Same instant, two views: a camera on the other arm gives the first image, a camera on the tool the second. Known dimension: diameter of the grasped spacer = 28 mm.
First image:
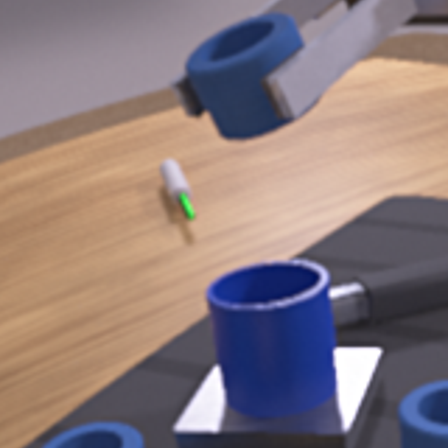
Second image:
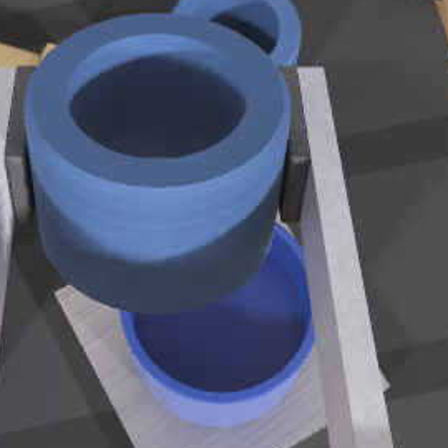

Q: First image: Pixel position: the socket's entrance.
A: (266, 282)
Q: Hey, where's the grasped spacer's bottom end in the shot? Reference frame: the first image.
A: (270, 108)
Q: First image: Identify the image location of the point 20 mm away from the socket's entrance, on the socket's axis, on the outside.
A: (257, 212)
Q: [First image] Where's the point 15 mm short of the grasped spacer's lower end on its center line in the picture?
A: (245, 58)
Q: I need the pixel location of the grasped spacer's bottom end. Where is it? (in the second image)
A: (156, 215)
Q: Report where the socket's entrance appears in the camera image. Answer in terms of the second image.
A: (219, 299)
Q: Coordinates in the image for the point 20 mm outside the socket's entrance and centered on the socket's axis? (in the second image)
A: (221, 267)
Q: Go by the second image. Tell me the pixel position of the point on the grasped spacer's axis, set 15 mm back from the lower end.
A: (157, 126)
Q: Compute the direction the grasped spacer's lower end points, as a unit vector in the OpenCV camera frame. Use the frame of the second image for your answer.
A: [0.00, 0.69, 0.72]
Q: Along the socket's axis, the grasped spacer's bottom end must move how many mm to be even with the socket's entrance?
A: 48 mm
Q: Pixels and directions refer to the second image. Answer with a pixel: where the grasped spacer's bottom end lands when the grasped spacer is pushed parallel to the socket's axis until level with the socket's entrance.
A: (170, 306)
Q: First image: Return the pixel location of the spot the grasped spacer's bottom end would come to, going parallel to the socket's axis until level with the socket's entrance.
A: (291, 287)
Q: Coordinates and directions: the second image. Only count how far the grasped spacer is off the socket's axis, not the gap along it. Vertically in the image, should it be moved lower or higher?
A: Higher
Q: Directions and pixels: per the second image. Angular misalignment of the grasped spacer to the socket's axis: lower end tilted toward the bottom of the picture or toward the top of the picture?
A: Down
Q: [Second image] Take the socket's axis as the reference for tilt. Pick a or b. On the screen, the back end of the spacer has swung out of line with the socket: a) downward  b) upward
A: b
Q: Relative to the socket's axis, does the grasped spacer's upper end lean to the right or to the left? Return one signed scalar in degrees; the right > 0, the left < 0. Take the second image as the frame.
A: 3
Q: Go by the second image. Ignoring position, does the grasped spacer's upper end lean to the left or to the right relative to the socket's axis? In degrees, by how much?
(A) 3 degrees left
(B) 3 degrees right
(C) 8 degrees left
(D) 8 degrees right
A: B
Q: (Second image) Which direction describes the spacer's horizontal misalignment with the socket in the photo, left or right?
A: Left
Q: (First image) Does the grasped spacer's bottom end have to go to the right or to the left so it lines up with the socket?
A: Left
